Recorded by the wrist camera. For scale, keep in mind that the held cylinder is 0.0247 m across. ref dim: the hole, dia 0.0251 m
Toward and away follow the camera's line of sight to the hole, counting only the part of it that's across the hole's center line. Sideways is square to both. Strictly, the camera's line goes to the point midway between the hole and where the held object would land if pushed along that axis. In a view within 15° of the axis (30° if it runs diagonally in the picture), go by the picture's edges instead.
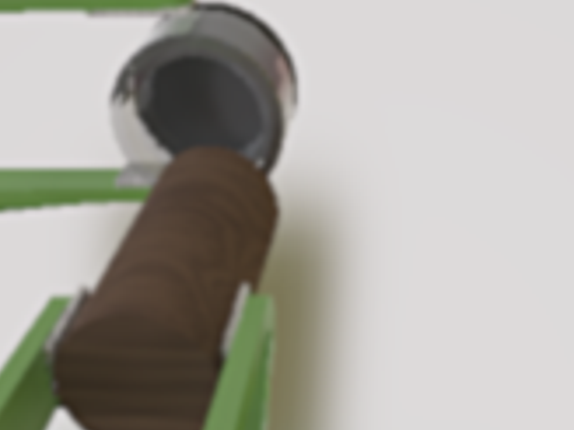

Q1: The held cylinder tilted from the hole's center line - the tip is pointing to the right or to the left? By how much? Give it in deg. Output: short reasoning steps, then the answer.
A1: Tip at (216, 207)
50 mm back along its center line: (157, 341)
If it were straight, that would be at (160, 341)
The difference has a component of 2.5 px to the left
At about 6.57 px/mm, that's 2.5 / 6.57 = 0.4 mm
Its back end leans asin(0.4 / 50) = 0° that way
Answer: 0 degrees
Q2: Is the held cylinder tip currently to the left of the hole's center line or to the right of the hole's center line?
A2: right
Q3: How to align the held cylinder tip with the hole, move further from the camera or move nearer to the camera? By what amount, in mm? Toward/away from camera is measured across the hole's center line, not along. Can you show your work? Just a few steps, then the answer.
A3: Tip at (216, 207), hole at (197, 124)
Gap along the axis ≈ 10.1 mm
Pushed straight in, it lands at (225, 186)
Its miss has a component of 42.7 px further from the camera
Scale that way ≈ 4.66 px/mm
Offset = 42.7 / 4.66 = 9.2 mm
Answer: nearer, 9.2 mm
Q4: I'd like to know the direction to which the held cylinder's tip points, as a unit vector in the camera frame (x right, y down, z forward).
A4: [0.08, -0.58, 0.81]
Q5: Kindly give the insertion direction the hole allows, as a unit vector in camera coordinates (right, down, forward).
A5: [0.07, -0.58, 0.81]
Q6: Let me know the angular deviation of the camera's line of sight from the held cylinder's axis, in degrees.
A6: 27 degrees
